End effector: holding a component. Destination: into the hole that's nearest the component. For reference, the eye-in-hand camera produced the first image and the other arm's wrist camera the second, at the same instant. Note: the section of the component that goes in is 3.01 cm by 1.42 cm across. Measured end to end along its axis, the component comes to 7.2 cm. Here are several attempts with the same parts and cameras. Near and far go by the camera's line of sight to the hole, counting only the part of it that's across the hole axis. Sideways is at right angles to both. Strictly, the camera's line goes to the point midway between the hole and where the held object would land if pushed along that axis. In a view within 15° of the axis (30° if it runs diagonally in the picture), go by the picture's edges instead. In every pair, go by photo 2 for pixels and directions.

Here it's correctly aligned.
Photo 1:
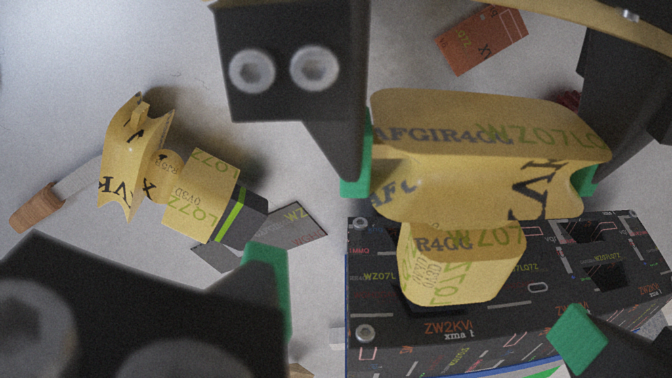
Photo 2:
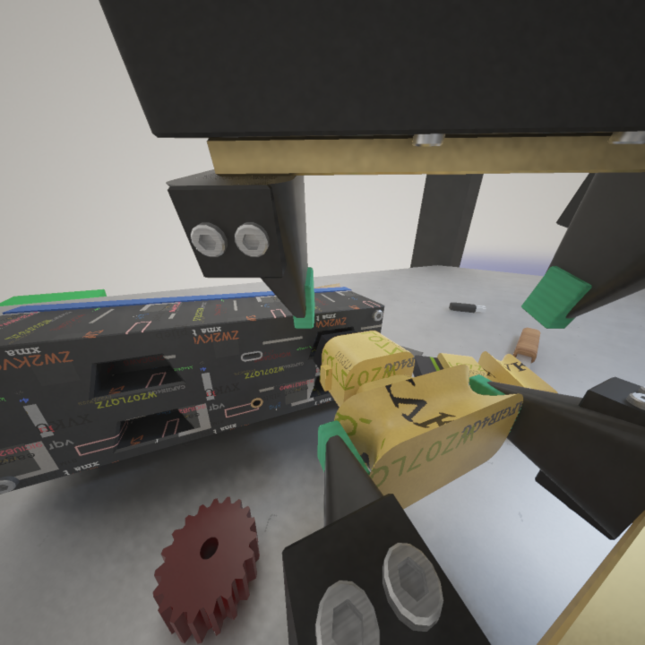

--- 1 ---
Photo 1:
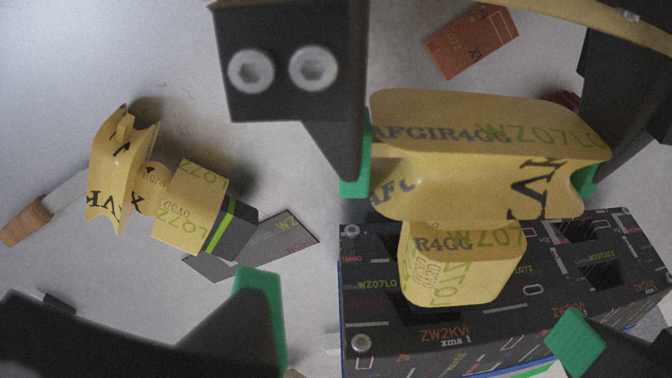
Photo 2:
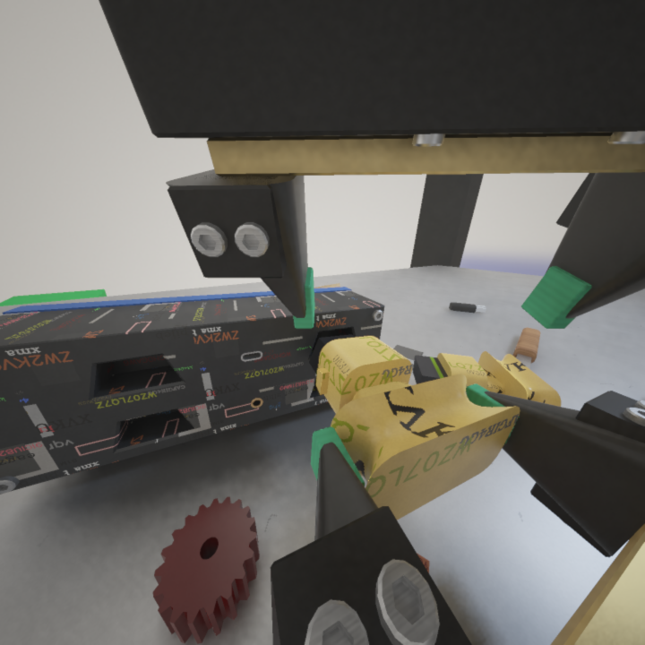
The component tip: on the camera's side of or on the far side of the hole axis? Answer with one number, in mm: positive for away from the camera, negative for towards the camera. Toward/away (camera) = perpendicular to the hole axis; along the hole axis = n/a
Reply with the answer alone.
-0.6

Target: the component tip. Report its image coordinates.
(333, 346)

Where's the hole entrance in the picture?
(335, 342)

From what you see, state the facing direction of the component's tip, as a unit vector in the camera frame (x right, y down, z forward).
[-0.39, -0.36, 0.85]

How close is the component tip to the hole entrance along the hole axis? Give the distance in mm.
2.8 mm
